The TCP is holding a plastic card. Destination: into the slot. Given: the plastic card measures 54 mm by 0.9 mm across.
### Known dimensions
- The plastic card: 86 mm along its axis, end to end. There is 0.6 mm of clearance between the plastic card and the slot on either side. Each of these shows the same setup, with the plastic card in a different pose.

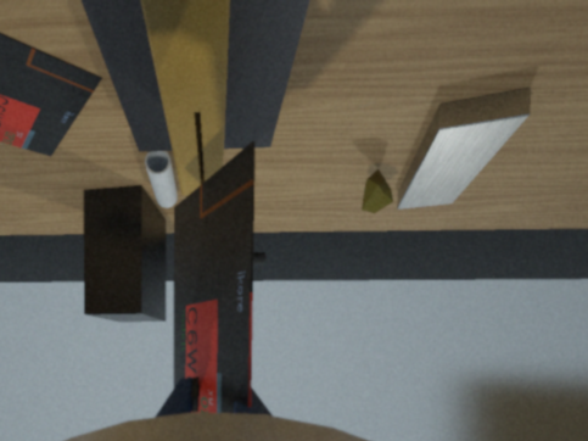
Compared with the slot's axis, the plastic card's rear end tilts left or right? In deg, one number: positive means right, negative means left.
0
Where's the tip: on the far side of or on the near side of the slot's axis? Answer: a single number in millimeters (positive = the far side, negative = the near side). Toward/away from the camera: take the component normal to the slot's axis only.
-22.8
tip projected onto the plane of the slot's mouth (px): (206, 120)

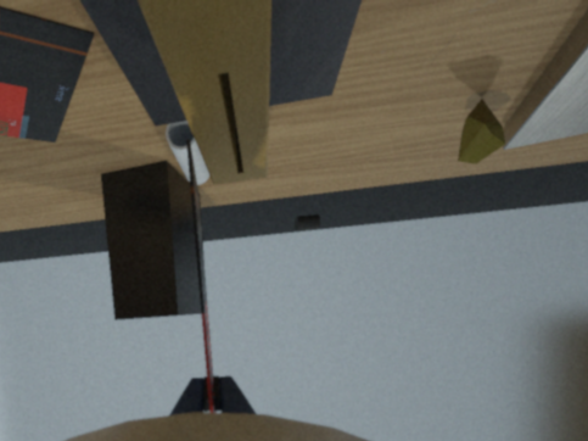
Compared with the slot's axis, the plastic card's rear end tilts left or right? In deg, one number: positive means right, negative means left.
1
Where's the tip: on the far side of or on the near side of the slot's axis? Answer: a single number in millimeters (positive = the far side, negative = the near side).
11.3
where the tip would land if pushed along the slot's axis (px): (192, 158)
